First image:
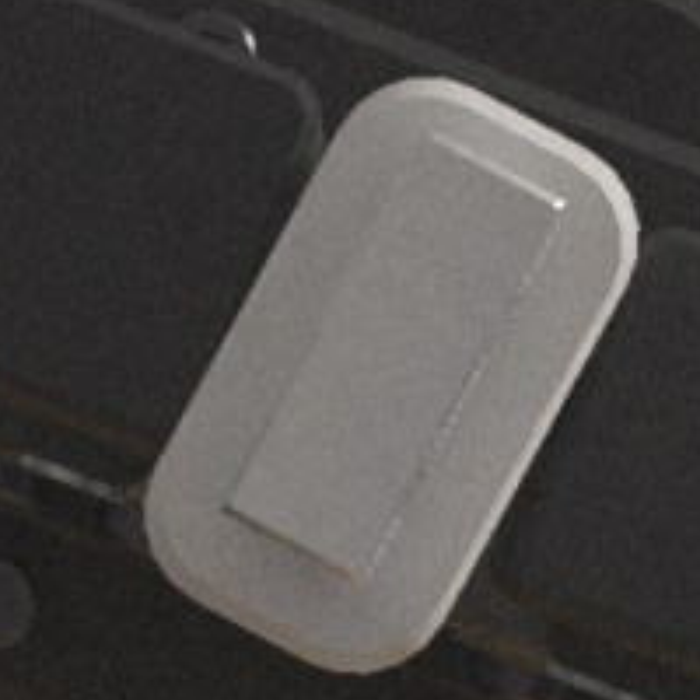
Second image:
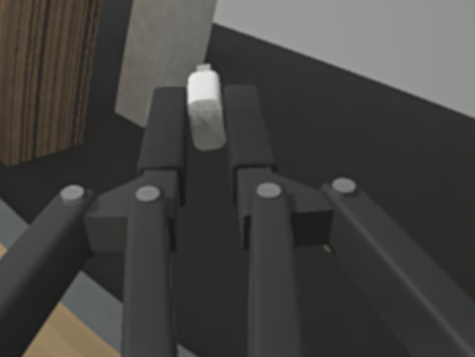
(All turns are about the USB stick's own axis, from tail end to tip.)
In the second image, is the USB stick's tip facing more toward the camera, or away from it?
Away

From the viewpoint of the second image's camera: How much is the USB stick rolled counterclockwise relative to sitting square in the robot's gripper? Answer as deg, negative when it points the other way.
7
